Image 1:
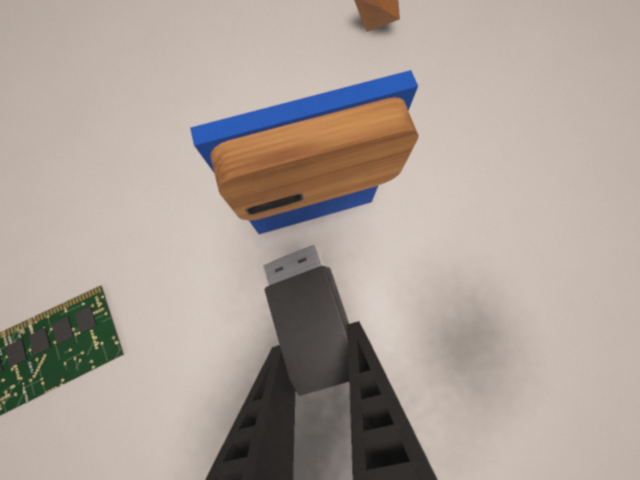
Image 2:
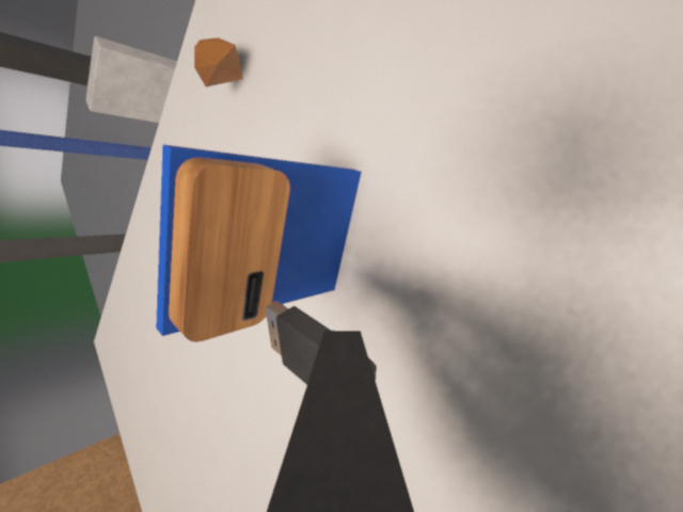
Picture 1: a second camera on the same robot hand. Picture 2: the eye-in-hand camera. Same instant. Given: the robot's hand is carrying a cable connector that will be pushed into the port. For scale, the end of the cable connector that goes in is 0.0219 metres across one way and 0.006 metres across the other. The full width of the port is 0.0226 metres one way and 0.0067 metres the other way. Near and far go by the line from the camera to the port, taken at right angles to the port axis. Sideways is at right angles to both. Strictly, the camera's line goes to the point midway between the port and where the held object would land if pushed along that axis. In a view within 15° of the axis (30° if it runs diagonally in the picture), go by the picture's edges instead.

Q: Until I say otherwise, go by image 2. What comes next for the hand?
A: Twist the cable connector 17° clockwise, as seen from its back end. Shift the cable connector 3.7 mm toward the top of the picture and 5.1 mm away from the viewer. Then guide it straight in.
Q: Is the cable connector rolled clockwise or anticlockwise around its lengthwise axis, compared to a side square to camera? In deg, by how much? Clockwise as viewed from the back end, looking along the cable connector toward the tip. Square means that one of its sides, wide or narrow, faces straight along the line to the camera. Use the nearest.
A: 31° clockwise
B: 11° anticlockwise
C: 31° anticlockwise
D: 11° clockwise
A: A
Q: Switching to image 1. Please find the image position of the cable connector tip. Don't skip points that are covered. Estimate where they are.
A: x=290, y=255
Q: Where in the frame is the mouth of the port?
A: x=274, y=204
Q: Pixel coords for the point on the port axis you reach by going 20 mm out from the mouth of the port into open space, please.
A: x=287, y=249
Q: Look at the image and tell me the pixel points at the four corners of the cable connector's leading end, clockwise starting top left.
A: x=261, y=264, x=314, y=244, x=318, y=246, x=268, y=266
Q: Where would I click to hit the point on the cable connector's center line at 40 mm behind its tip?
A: x=323, y=362
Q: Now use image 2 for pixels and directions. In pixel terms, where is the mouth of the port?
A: x=252, y=296
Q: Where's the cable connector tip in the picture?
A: x=274, y=324
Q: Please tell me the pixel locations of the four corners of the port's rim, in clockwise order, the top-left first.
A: x=249, y=274, x=262, y=272, x=256, y=316, x=243, y=319
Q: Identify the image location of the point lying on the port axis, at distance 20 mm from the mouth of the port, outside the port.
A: x=279, y=317
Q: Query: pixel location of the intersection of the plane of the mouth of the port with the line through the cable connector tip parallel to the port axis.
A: x=240, y=297
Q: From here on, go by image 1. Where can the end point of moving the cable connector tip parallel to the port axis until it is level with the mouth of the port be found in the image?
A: x=274, y=198
